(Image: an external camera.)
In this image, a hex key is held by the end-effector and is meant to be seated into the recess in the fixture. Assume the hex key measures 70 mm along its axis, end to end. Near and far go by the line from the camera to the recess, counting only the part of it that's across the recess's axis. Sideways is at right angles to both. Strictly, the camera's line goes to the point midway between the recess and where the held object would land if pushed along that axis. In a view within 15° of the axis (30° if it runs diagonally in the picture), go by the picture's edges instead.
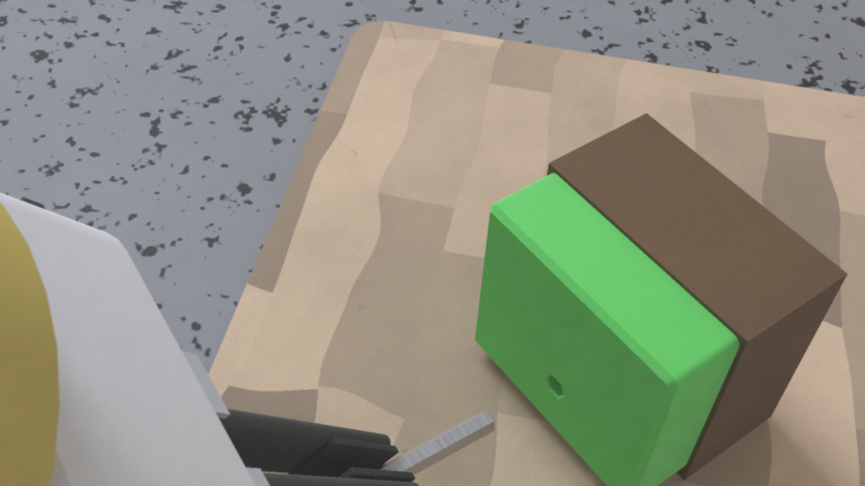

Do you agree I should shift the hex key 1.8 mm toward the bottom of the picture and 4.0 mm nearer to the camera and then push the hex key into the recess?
Not yet. That move goes the wrong way. Swing the hex key's back end 3° toward the bottom of the picture, pivoting on its tip. Twist it 9° anticlockwise, as seen from its back end. Move the hex key 1.8 mm toward the bottom of the picture and 4.0 mm further from the camera. Then slide it straight in.
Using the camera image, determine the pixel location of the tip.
(489, 420)
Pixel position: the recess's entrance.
(554, 386)
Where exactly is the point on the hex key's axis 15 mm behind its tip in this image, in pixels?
(444, 444)
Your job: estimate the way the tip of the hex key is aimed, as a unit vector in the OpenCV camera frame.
[0.83, -0.37, 0.41]
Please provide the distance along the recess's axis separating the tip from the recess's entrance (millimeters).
24.2 mm
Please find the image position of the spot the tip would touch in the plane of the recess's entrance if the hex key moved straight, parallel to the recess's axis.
(556, 378)
